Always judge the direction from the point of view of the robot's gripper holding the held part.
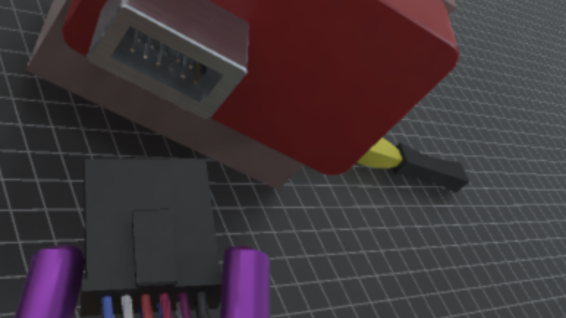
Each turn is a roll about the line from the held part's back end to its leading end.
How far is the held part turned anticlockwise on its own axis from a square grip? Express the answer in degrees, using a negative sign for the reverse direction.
-12

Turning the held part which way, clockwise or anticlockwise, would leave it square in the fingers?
Anticlockwise
